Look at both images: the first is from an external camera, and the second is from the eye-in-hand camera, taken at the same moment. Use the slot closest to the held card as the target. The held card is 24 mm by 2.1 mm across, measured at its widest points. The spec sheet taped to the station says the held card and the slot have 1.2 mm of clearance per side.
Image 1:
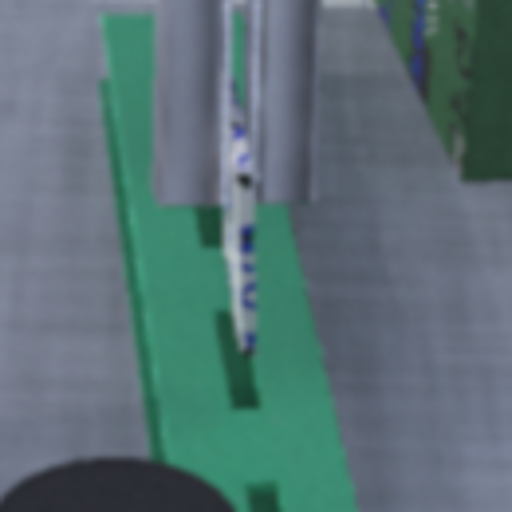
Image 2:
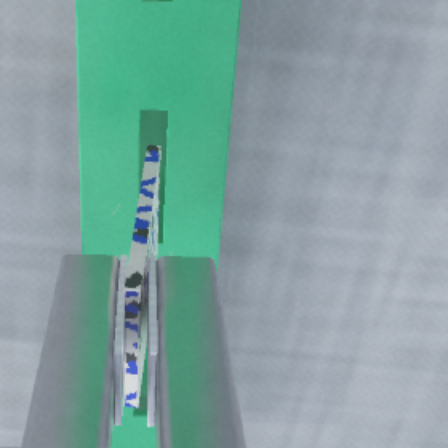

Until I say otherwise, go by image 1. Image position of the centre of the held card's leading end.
(240, 306)
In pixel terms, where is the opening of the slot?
(238, 358)
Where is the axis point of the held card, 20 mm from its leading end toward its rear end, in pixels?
(237, 191)
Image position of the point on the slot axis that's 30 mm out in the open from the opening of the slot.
(249, 176)
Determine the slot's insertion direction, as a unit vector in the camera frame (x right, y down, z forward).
[-0.09, 0.93, 0.36]
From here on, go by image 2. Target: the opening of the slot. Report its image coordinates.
(152, 180)
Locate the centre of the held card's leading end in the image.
(152, 206)
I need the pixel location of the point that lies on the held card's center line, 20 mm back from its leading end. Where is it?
(140, 292)
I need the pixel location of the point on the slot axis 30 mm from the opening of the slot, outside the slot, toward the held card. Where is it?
(152, 293)
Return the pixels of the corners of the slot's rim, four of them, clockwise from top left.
(140, 110), (168, 110), (163, 244), (137, 243)
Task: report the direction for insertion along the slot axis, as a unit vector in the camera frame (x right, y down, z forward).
[0.03, -0.64, 0.77]
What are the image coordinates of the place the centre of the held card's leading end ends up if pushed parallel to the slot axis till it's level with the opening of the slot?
(152, 177)
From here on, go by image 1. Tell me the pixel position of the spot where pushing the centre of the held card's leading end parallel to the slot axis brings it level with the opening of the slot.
(237, 356)
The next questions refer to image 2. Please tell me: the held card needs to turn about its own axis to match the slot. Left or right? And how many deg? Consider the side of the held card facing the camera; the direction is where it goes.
0°
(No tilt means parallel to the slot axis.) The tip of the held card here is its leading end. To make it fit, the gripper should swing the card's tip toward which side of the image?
Left
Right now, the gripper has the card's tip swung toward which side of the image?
Right
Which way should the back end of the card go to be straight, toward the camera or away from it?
Toward the camera, by 5°.
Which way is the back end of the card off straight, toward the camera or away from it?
Away from the camera, by 5°.
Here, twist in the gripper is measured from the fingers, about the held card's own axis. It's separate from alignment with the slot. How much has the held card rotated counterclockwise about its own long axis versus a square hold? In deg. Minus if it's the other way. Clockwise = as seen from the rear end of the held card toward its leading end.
0
